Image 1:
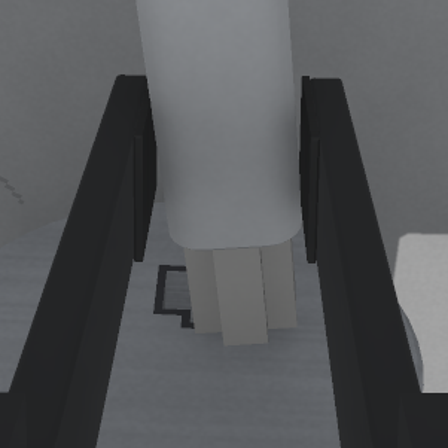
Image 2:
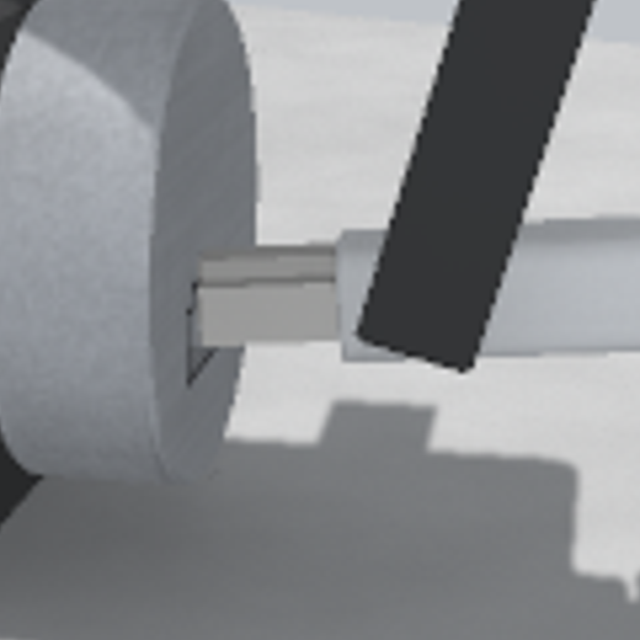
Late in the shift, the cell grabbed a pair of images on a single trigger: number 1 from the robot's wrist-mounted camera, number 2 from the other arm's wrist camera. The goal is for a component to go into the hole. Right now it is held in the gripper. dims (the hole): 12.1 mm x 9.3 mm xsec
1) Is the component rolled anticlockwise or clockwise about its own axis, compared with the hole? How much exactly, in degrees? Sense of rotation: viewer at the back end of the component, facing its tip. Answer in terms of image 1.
1° anticlockwise
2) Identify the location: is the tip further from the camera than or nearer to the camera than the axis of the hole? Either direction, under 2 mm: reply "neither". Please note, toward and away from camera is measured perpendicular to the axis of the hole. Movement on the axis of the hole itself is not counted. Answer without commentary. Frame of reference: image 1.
nearer
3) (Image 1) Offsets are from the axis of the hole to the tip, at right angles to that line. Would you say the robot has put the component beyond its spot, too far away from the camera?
No
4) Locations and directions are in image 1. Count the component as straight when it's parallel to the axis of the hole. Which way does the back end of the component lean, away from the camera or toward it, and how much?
Toward the camera, 4 degrees.
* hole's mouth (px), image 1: [215, 291]
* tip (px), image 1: [246, 311]
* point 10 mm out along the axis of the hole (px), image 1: [219, 224]
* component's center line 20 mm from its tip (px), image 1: [232, 177]
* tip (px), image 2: [202, 303]
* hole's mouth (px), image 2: [201, 332]
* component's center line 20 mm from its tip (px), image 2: [386, 294]
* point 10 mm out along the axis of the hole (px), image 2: [288, 337]
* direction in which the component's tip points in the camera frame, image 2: [-0.97, 0.05, 0.24]
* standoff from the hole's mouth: 0.1 cm
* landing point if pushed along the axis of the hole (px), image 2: [193, 302]
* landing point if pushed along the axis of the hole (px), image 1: [245, 318]
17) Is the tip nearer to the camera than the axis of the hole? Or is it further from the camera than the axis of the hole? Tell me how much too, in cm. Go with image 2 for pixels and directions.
0.5 cm nearer
